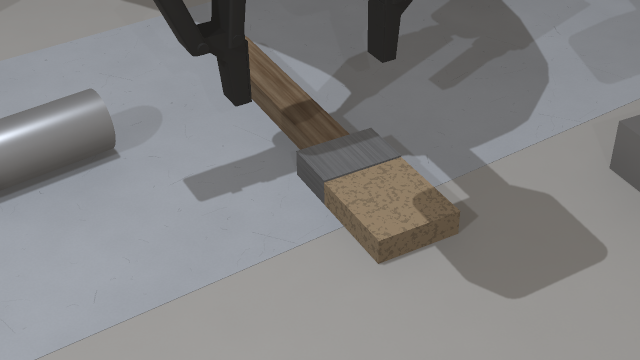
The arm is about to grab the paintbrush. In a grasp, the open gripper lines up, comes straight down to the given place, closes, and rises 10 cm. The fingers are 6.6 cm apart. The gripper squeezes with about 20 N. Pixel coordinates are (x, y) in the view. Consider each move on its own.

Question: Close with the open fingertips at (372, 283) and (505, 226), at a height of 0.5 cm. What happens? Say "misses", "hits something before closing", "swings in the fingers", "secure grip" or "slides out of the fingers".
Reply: misses

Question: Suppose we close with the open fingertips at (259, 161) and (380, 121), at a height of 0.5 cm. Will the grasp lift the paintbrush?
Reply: Yes.

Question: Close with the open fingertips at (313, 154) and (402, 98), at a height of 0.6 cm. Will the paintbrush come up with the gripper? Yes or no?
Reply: No
